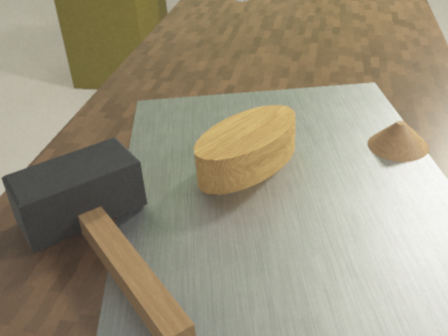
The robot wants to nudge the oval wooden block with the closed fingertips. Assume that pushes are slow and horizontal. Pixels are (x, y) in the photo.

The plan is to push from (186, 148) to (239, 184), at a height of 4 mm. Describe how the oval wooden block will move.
It slides, and turns counterclockwise by about 45° (seen from above).
